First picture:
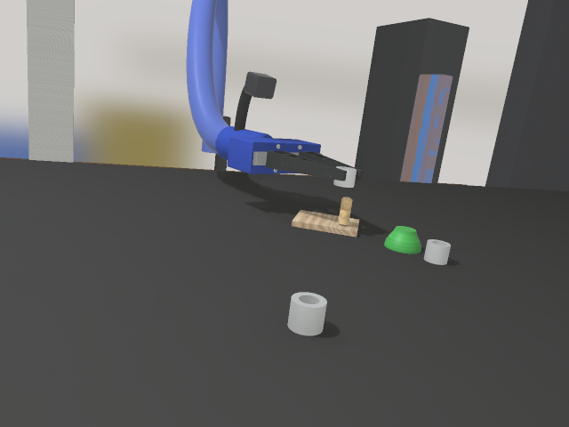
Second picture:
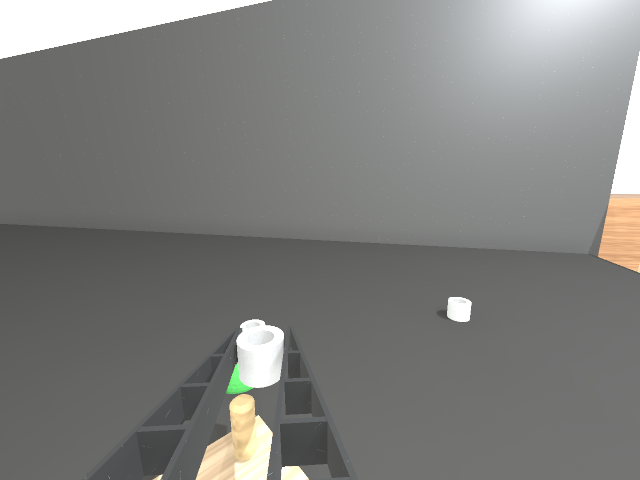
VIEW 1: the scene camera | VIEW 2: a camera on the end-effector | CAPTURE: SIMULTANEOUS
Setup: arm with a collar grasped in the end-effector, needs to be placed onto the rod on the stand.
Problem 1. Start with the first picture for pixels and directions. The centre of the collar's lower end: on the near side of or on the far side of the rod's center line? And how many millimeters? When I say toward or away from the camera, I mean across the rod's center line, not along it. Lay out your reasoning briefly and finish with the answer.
The first picture: bottom at [343, 185], rod at [347, 197]
The second picture: bottom at [262, 371], rod at [241, 399]
Let g be the gap along the axis, d the offset away from the first picture's camera, and s the offset to the right in the first picture
s ≈ -5.9 mm
In the first picture it looks 11.9 mm out along the axis: 0.98 g + 0.19 d = 11.9
In the second picture it looks 10.4 mm across the axis (right is positive): -0.91 d - 0.41 s = 10.4
Solving: g = 13.8 mm, d = -8.8 mm
=> Near side, 8.8 mm
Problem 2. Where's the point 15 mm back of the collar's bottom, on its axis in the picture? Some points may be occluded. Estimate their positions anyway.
[345, 171]
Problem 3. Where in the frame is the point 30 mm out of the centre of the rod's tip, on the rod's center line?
[351, 169]
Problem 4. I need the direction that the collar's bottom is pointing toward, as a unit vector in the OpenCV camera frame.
[-0.12, 0.96, 0.25]
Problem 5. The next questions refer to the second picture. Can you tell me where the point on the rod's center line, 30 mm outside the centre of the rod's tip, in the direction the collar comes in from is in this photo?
[237, 343]
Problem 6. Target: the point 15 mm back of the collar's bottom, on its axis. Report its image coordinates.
[261, 343]
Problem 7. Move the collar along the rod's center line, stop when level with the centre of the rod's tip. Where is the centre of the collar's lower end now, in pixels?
[264, 396]
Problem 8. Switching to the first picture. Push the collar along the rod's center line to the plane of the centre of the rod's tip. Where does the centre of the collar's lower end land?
[341, 198]
